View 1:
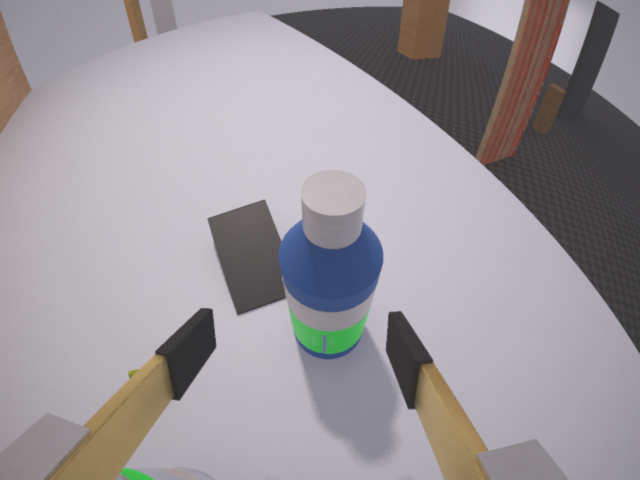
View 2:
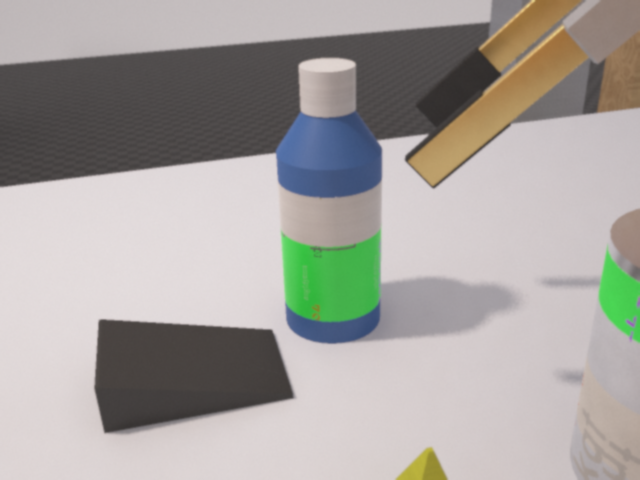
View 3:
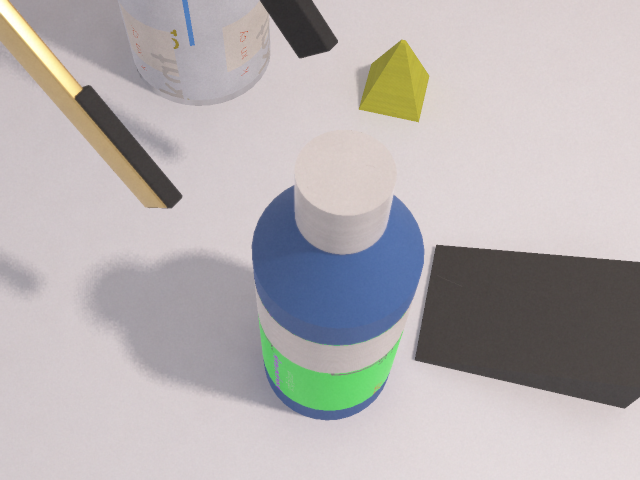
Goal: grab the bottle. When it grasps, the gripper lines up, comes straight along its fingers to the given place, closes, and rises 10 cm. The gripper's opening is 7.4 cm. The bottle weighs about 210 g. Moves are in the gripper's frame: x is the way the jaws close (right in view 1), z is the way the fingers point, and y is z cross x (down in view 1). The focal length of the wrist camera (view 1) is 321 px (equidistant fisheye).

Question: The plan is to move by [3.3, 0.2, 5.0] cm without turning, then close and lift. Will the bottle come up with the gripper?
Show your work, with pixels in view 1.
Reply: Open fingertips: [298, 299] and [424, 298]
Their height above the table: 7.9 cm
Way in: a finger hits the bottle at [295, 292].
Answer: No
